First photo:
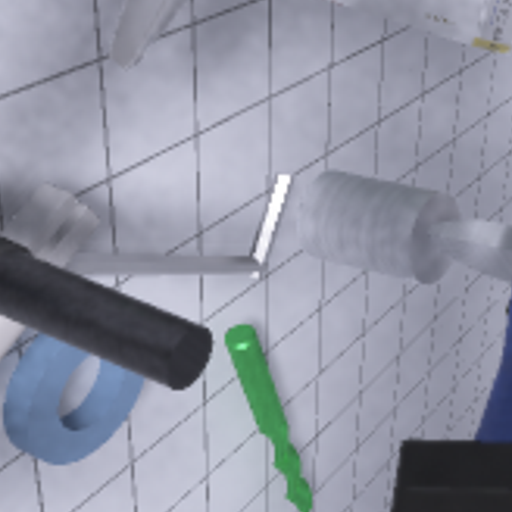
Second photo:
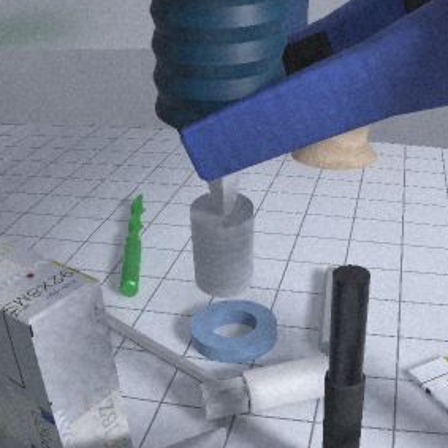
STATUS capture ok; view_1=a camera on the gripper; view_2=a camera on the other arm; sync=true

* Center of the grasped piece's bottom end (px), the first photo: [325, 214]
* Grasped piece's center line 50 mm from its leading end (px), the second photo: [219, 68]
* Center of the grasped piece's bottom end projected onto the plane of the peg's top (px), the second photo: [224, 283]
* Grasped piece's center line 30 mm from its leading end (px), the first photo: [504, 253]
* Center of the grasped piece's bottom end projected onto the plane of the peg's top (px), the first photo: [317, 211]
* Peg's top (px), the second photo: [351, 274]
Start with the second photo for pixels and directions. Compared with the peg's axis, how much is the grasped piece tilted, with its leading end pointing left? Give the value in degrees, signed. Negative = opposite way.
+1
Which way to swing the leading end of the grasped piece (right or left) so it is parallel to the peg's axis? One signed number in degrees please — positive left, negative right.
-1
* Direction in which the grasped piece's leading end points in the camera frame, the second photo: [-0.10, 0.77, 0.63]
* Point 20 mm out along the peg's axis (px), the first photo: [322, 414]
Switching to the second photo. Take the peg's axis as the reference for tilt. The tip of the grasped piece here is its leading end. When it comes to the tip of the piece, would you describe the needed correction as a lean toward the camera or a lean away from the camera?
Toward
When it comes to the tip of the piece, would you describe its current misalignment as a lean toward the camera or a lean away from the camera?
Away
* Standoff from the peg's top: 1.3 mm
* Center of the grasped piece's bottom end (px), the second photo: [224, 278]
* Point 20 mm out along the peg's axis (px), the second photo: [356, 194]
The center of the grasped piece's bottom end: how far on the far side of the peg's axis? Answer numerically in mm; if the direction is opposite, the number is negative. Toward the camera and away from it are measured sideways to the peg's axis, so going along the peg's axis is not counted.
-4.4
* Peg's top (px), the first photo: [190, 358]
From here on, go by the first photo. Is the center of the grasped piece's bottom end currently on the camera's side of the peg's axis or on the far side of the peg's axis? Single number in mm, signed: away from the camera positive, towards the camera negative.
+15.2
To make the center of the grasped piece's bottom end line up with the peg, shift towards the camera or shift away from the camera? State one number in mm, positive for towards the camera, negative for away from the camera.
+15.2
